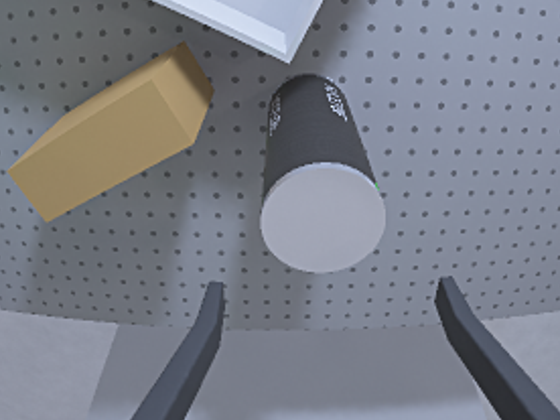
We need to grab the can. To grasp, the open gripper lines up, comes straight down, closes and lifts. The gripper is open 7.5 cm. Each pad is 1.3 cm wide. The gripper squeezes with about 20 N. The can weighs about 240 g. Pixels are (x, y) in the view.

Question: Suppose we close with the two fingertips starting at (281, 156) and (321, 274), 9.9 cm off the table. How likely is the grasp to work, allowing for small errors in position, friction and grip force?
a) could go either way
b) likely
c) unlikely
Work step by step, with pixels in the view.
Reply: Way in: a finger hits the can at (293, 181).
Answer: c
